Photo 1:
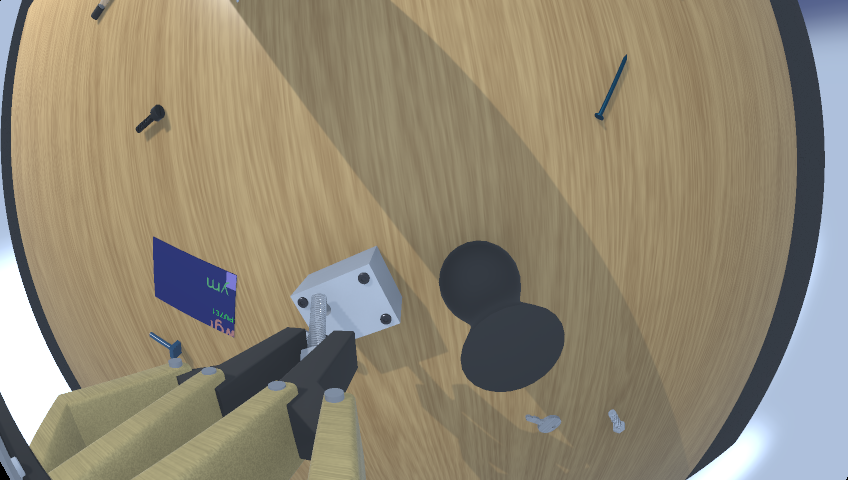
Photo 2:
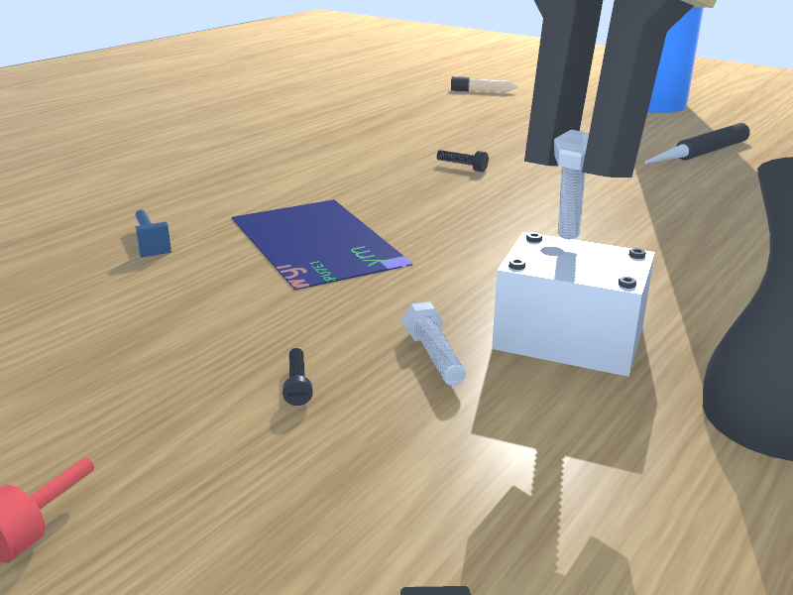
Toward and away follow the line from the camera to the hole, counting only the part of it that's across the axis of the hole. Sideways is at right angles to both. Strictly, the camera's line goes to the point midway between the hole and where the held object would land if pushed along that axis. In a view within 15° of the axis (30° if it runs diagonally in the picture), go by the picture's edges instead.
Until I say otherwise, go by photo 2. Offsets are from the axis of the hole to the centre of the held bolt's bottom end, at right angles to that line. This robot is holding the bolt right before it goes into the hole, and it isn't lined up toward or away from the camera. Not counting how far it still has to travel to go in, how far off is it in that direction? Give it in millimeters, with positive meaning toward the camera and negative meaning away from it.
-7.3 mm
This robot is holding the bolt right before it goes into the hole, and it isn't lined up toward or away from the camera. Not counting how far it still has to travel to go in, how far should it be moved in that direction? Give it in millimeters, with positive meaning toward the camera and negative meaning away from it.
+7.3 mm
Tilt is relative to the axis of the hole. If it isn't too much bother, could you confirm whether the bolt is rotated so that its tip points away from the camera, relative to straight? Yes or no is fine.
Yes
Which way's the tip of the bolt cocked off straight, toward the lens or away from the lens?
Away
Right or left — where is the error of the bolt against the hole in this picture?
Right
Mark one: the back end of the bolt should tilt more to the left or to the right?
right
